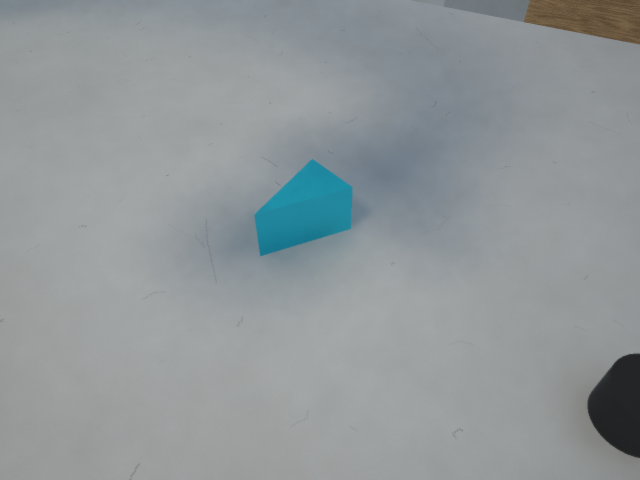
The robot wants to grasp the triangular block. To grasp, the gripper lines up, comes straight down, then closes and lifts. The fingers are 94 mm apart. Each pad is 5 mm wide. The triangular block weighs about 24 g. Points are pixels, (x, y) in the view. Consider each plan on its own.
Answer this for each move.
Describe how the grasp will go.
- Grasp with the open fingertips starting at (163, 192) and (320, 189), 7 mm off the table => A finger hits the triangular block on the way in.
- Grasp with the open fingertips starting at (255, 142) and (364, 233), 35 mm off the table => A finger catches its edge, and pushes it aside.
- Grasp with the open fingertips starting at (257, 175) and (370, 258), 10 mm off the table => It's held firmly, and lifts cleanly.
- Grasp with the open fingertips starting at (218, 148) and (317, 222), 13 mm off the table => A finger hits the triangular block on the way in.
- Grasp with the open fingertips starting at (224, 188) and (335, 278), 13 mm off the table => It's held firmly, and lifts cleanly.
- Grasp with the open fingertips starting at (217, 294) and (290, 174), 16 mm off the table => It slips out as the fingers close.
